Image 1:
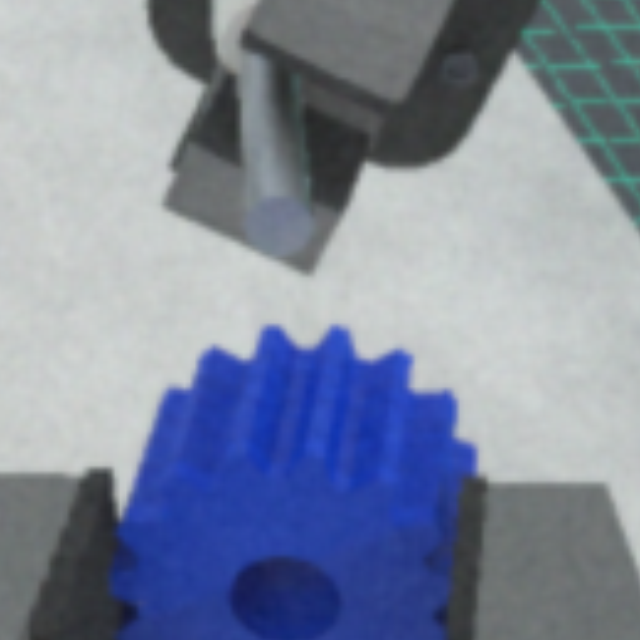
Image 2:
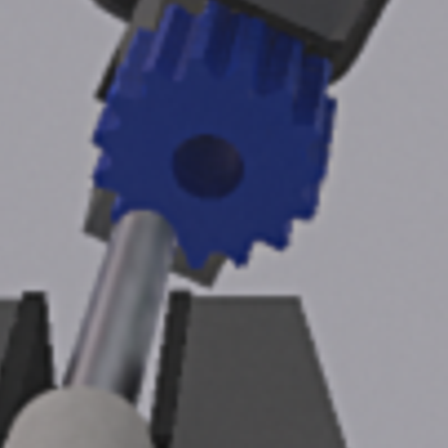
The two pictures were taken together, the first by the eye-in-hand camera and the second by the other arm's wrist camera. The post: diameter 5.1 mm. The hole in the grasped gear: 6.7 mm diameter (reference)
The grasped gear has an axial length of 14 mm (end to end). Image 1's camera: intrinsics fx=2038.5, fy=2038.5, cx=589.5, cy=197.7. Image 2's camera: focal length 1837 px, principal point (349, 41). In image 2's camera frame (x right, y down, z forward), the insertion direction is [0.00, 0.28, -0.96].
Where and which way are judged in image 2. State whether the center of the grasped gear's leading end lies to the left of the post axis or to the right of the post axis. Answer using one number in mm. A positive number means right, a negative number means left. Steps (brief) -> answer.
Leading end at (207, 167), post at (143, 241)
Gap along the axis ≈ 24.4 mm
Pushed straight on, it lands at (183, 276)
Its miss has a component of 47.0 px right
Scale that way ≈ 12.96 px/mm
Offset = 47.0 / 12.96 = 3.6 mm
Final answer: 3.6
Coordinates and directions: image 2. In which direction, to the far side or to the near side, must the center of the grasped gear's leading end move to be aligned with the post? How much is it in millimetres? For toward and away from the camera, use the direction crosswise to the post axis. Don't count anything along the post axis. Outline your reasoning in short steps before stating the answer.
Image 2: leading end at (207, 167), post at (143, 241)
Image 1: leading end at (313, 462), post at (278, 226)
Let g be the gap along the axis, d the offset away from image 2's camera, and s the offset to the right in image 2
s ≈ 3.6 mm
In image 2 it looks 7.9 mm out along the axis: 0.4 g - 0.92 d + 0.03 s = 7.9
In image 1 it looks 15.6 mm out along the axis: 0.5 g + 0.17 d + 0.85 s = 15.6
Solving: g = 24.4 mm, d = 2.1 mm
Final answer: 2.1 mm to the near side
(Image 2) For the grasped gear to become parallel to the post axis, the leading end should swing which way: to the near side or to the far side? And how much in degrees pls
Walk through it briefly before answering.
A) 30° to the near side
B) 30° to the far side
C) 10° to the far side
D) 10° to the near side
Leading end at (207, 167)
10 mm back along its center line: (221, 115)
If it were straight, that would be at (215, 131)
The difference has a component of 16.6 px to the near side
At about 10.01 px/mm, that's 16.6 / 10.01 = 1.7 mm
Its back end leans asin(1.7 / 10) = 10° that way, so its leading end points to the far side
Final answer: D
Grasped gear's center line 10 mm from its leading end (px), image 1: (293, 558)
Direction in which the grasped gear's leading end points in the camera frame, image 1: [0.00, -0.48, 0.88]
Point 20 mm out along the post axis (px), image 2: (169, 153)
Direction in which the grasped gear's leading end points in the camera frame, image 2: [-0.06, 0.43, -0.90]
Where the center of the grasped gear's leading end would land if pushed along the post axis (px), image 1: (298, 270)
